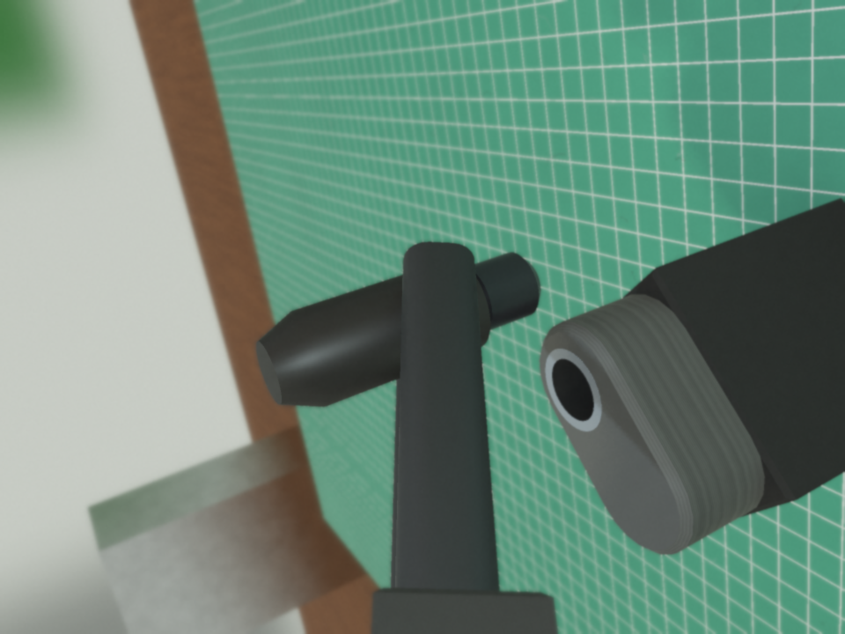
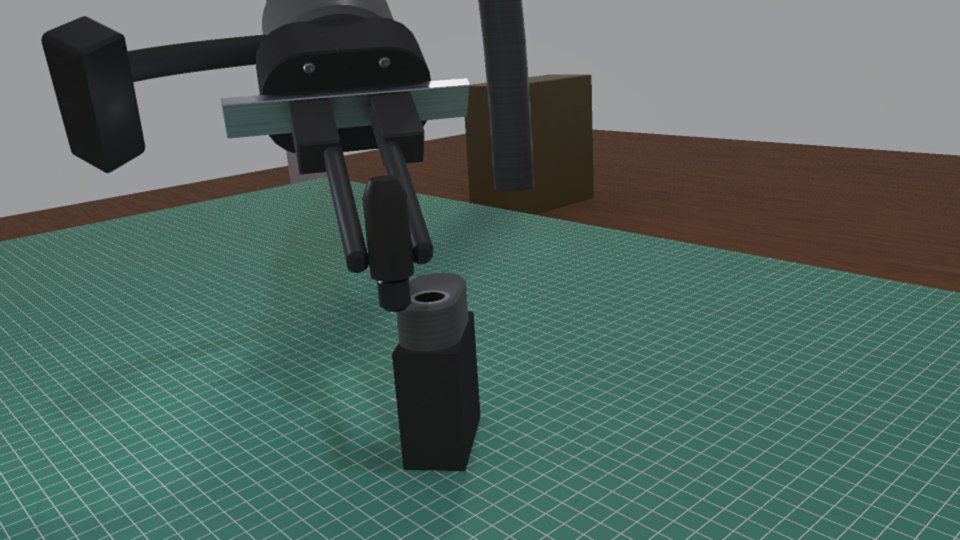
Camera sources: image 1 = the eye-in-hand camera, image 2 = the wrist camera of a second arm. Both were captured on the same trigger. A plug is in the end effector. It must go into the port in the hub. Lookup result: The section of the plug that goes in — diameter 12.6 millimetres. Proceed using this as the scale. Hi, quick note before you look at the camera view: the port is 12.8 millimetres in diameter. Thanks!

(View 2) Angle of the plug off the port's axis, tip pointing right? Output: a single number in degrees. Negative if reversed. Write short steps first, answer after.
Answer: Tip at [395, 308]
50 mm back along its center line: [383, 183]
If it were straight, that would be at [383, 183]
The difference has a component of 0.0 px right
At about 2.68 px/mm, that's 0.0 / 2.68 = 0.0 mm
Its back end leans asin(0.0 / 50) = 0° that way
=> 0
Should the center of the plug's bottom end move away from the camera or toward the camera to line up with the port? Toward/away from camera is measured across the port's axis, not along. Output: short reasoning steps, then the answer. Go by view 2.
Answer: View 2: tip at [395, 308], port at [429, 297]
View 1: tip at [527, 281], port at [572, 390]
Let g be the gap along the axis, d the offset away from view 2's camera, and s the offset to the right in view 2
s ≈ -14.1 mm
In view 2 it looks -3.2 mm out along the axis: 0.95 g + 0.33 d + 0.01 s = -3.2
In view 1 it looks -22.0 mm across the axis (down is positive): 0.93 d + 0.37 s = -22.0
Solving: g = 3.0 mm, d = -18.0 mm
=> Away
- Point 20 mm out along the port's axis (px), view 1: [486, 427]
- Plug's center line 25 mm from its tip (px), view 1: [411, 322]
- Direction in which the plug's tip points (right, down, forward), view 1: [0.87, -0.31, 0.39]
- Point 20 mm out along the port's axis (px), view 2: [425, 251]
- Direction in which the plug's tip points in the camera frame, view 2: [0.06, 0.95, 0.30]
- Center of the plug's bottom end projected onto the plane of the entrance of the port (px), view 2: [396, 315]
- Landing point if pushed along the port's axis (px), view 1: [539, 276]
